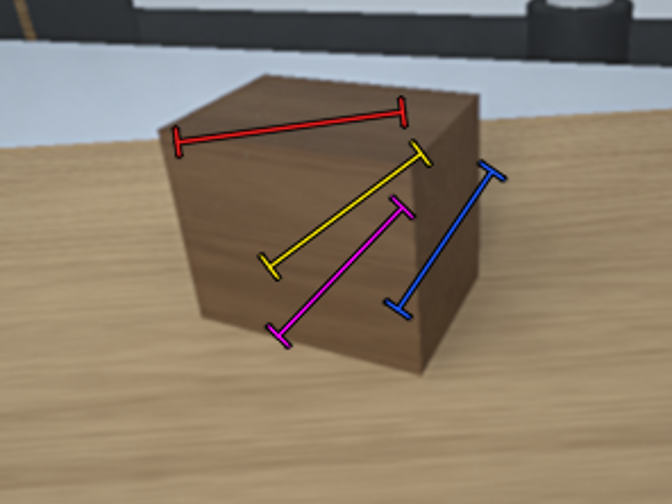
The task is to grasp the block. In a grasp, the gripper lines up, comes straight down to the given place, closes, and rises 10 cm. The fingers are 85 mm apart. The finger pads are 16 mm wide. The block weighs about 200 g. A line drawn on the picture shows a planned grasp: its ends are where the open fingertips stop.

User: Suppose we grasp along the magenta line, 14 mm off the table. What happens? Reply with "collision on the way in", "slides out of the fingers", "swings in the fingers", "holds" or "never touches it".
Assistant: holds
